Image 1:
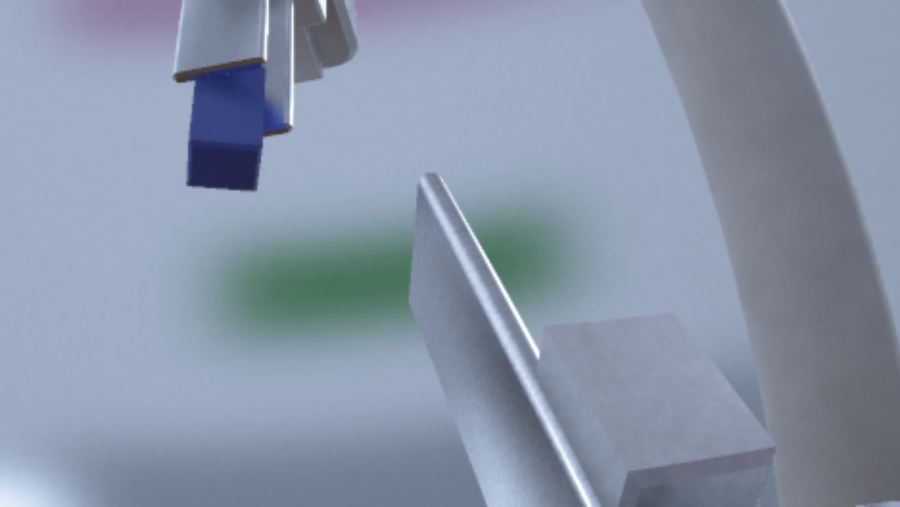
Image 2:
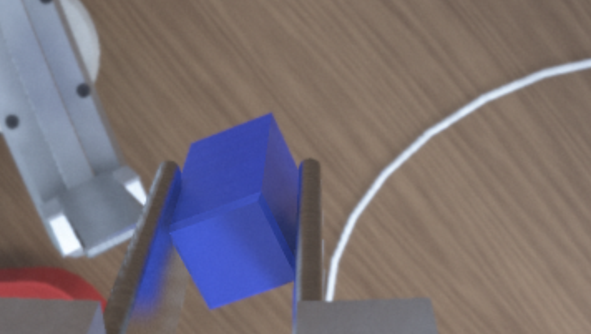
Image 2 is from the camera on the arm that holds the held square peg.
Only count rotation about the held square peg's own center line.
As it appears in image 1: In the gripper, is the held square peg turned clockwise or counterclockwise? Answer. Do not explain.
clockwise

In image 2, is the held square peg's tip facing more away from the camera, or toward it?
away
